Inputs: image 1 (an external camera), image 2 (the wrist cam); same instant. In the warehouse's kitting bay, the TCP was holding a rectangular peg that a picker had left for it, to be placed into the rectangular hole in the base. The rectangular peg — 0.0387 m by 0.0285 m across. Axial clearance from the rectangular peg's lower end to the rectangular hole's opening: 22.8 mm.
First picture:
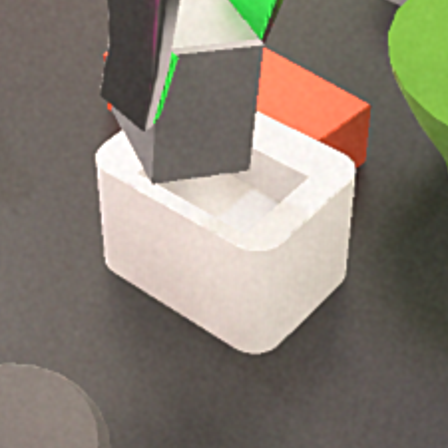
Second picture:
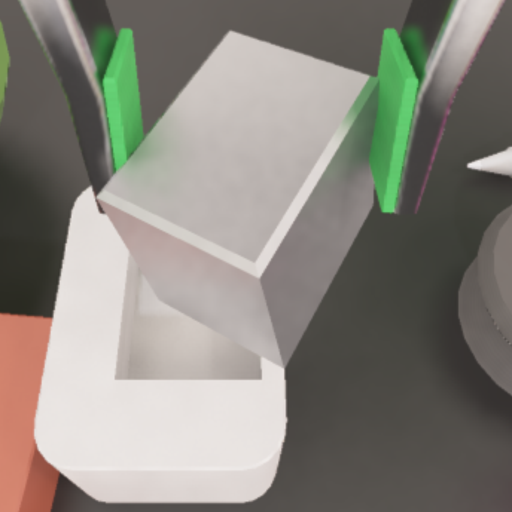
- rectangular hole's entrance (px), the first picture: (222, 175)
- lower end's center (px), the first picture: (178, 142)
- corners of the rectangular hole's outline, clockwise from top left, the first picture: (136, 173), (202, 122), (309, 176), (244, 233)
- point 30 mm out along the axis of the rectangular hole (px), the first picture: (222, 97)
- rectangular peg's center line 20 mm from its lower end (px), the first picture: (182, 82)
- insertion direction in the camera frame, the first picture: [0.03, 0.77, 0.64]
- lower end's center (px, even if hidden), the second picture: (269, 254)
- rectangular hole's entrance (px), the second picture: (192, 289)
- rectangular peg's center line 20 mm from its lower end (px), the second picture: (257, 204)
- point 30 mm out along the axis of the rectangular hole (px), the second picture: (183, 226)
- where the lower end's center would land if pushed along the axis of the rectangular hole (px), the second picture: (265, 298)
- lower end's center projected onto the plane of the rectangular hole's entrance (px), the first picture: (180, 201)

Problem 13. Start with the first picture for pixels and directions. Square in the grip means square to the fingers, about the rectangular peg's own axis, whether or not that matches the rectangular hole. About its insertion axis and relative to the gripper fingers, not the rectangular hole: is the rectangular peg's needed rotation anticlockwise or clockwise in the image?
anticlockwise

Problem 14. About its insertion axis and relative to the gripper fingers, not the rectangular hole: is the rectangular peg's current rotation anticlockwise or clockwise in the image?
clockwise

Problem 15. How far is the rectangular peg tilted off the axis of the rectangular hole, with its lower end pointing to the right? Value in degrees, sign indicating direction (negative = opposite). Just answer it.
-5

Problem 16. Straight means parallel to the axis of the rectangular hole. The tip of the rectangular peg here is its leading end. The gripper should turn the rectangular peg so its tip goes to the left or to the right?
So the tip goes to the right.

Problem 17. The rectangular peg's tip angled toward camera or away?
toward

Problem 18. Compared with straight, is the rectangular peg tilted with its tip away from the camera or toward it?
It's tilted with its tip toward the camera.

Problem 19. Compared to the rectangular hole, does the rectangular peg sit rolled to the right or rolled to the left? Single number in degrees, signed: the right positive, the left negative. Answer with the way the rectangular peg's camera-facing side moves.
-31

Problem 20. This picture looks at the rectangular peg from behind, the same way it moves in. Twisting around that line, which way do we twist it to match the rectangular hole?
Counterclockwise.

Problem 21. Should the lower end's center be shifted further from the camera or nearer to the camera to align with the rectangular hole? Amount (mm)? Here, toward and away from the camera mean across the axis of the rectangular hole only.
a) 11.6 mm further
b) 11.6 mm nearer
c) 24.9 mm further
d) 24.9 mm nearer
a

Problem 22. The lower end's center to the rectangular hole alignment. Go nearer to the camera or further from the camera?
further
